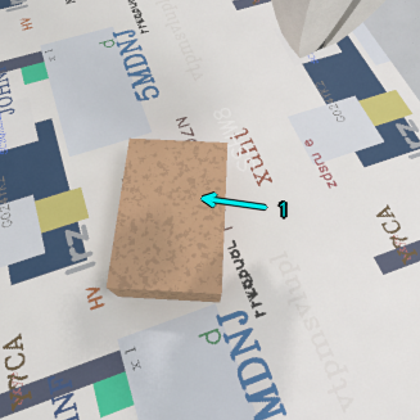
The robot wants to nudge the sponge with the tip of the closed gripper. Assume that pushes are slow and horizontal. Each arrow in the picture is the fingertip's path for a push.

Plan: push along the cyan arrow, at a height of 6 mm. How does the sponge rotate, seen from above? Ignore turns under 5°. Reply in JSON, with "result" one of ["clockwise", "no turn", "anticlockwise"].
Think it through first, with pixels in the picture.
The push goes from (264, 207) to (203, 198).
In the picture, it goes mostly left.
The center of mass is at (173, 218). Projected to the push's height, it's at (174, 223).
The push's line passes above the center of mass.
Pushing left, above the center of mass, turns it counterclockwise.
Answer: {"result": "anticlockwise"}
